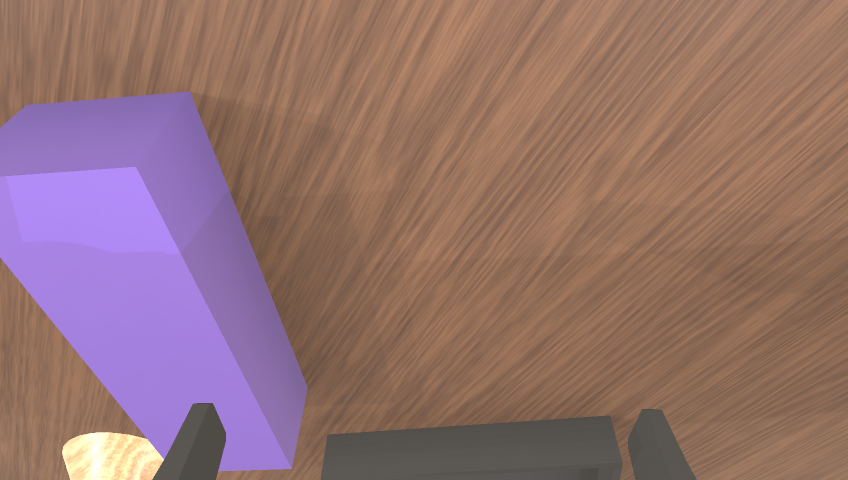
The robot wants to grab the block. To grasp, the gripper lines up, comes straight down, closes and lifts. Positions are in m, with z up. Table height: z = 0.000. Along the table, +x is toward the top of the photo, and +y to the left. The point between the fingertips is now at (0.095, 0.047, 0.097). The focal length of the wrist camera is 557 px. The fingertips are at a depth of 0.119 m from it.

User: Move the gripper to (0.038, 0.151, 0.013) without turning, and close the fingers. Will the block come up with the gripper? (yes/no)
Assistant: yes

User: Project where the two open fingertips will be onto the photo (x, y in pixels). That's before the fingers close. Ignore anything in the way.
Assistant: (52, 302) and (276, 305)

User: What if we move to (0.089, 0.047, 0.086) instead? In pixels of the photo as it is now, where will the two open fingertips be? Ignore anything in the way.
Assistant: (238, 388) and (616, 394)
